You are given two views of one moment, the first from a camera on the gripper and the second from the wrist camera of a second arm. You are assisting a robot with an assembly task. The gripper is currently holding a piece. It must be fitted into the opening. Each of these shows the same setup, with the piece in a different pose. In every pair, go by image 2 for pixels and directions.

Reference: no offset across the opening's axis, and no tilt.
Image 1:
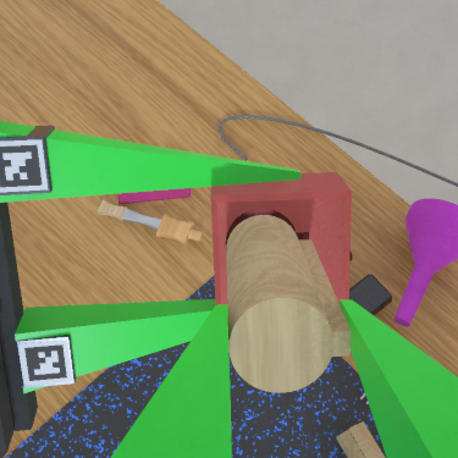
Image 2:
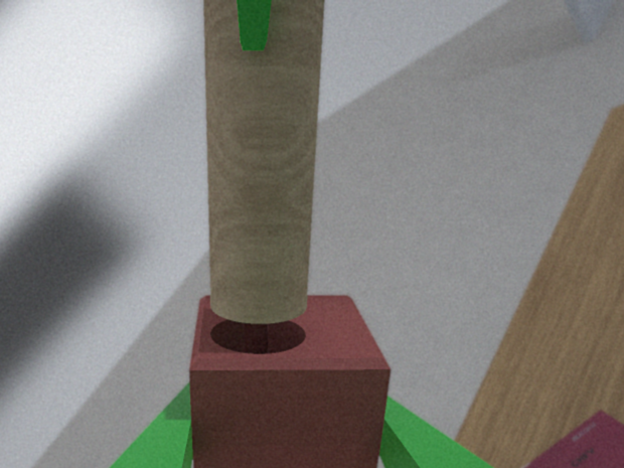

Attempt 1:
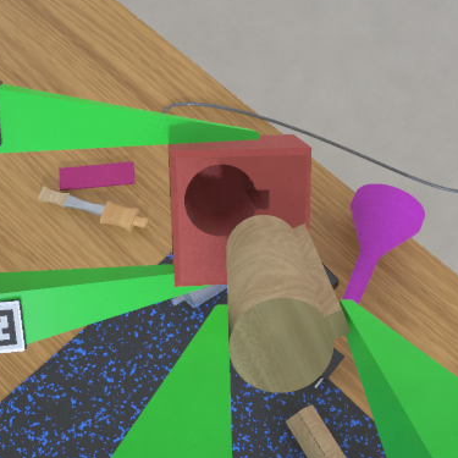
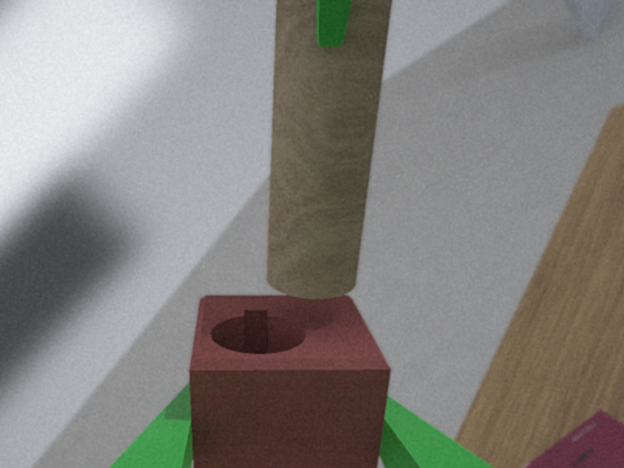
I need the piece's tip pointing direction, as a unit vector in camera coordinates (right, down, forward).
[-0.01, 0.85, 0.53]

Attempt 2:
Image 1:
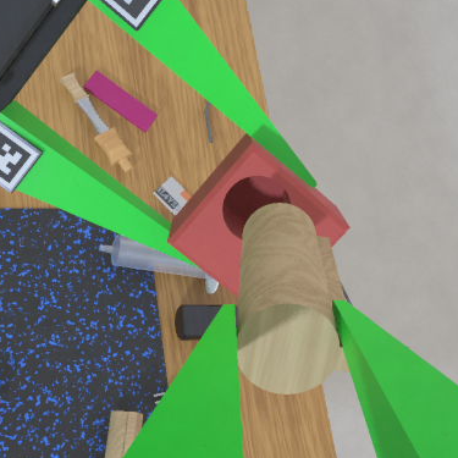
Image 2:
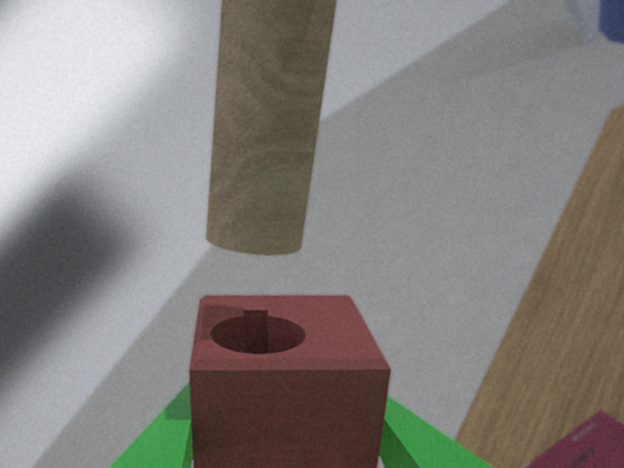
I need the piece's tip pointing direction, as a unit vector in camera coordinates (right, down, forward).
[-0.09, 0.89, 0.44]

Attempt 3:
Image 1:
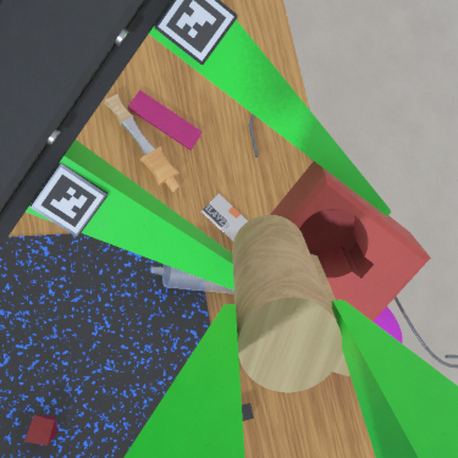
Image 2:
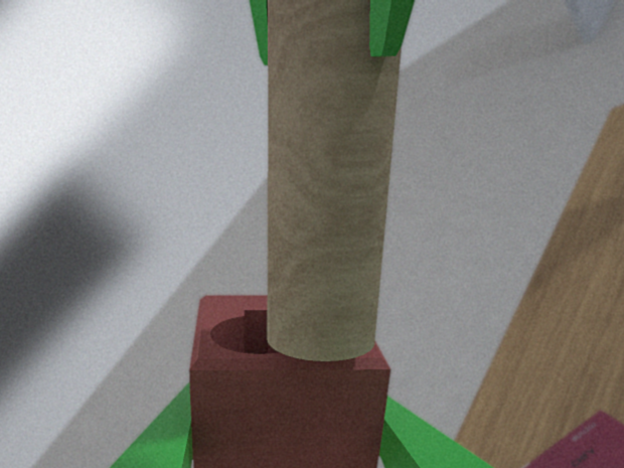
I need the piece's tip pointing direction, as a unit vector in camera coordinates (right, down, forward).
[0.02, 0.91, 0.42]

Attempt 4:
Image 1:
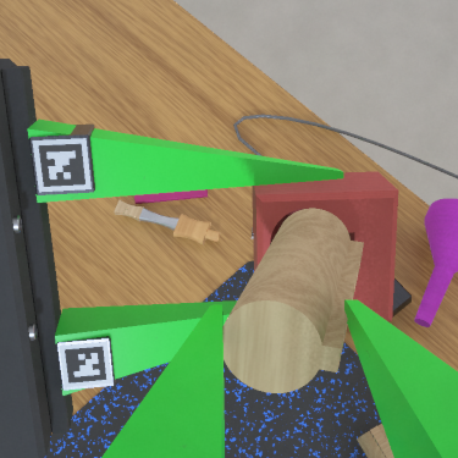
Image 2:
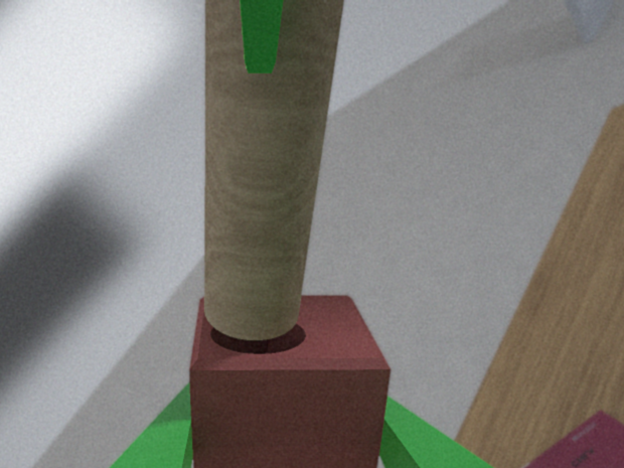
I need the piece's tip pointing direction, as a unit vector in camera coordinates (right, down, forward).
[-0.05, 0.74, 0.67]

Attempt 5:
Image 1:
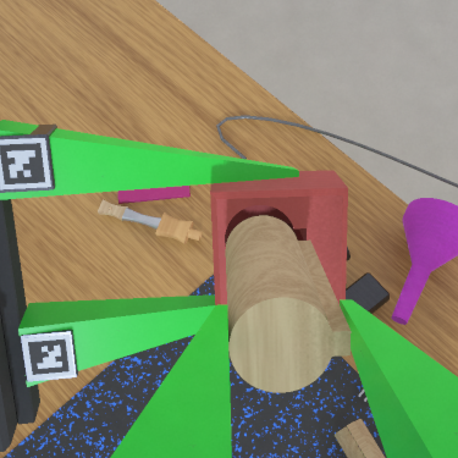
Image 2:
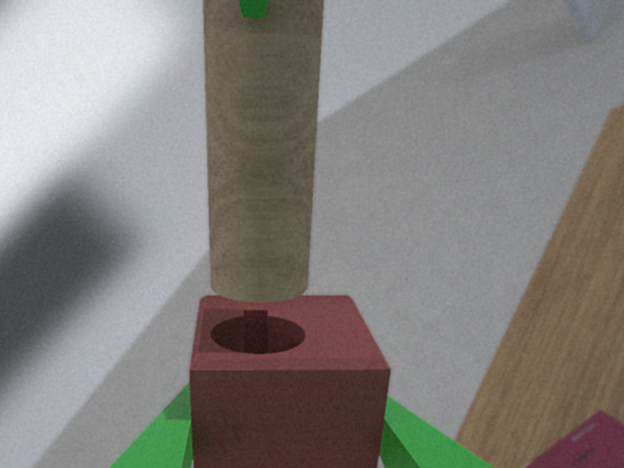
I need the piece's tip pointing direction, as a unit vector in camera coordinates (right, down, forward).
[0.00, 0.89, 0.45]
